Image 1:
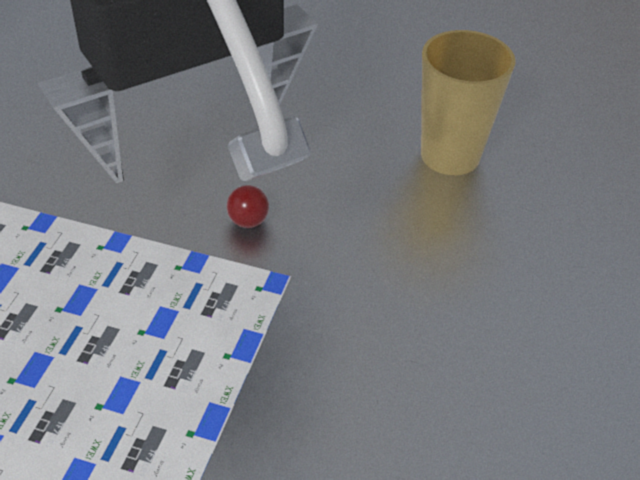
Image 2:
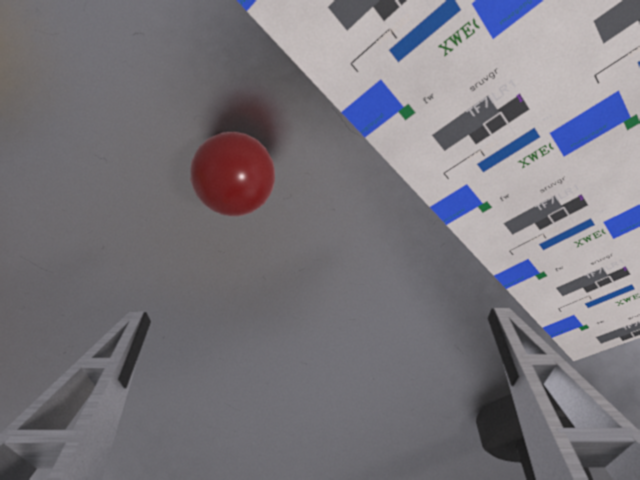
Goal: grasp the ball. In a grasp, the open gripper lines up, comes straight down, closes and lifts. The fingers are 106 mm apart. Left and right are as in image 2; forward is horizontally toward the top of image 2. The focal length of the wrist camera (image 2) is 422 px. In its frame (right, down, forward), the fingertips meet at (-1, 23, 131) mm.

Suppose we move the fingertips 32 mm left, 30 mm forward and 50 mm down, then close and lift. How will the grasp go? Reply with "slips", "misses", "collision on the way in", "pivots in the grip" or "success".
slips

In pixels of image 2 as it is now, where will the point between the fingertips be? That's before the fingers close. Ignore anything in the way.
(228, 147)

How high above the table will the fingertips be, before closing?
20 mm
